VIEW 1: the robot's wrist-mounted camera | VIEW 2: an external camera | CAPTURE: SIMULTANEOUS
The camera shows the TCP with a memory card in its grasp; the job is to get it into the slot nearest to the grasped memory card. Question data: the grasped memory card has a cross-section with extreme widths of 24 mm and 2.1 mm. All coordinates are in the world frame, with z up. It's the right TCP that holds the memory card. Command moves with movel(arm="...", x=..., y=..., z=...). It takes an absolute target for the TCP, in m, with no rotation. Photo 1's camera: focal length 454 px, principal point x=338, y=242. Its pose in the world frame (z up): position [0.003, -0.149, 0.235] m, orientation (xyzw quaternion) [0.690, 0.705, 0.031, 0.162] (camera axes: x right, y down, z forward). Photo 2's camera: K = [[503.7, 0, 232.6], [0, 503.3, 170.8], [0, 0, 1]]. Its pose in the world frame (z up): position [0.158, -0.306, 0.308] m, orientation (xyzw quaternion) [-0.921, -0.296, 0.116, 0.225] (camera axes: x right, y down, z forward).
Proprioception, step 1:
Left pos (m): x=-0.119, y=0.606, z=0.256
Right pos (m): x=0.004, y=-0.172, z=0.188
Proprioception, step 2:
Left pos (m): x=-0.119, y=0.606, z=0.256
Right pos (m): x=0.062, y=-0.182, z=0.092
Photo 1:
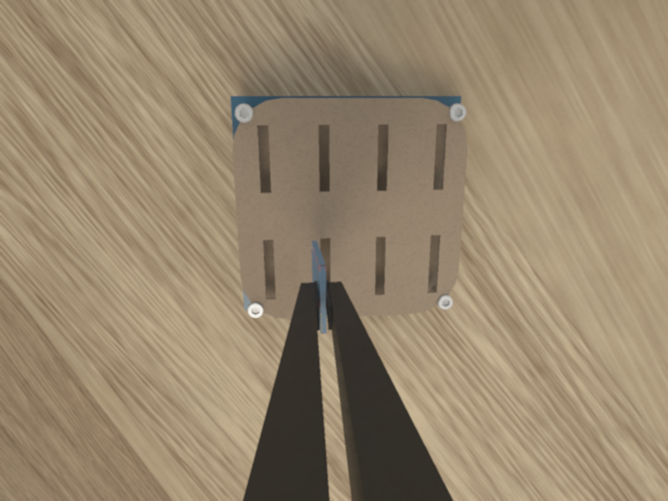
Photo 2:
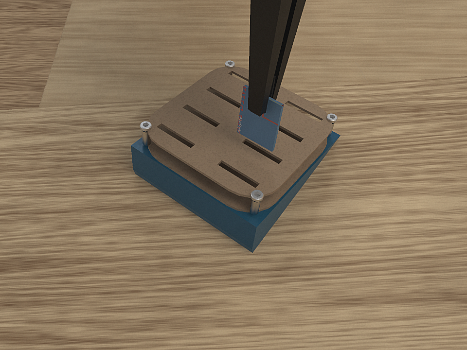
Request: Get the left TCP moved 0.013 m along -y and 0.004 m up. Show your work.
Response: Now at x=-0.119, y=0.606, z=0.256
Move by x=0.000, y=-0.013, z=0.004
x: -0.119 + 0.000 = -0.119
y: 0.606 - 0.013 = 0.593
z: 0.256 + 0.004 = 0.260
=> movel(arm="left", x=-0.119, y=0.593, z=0.260)
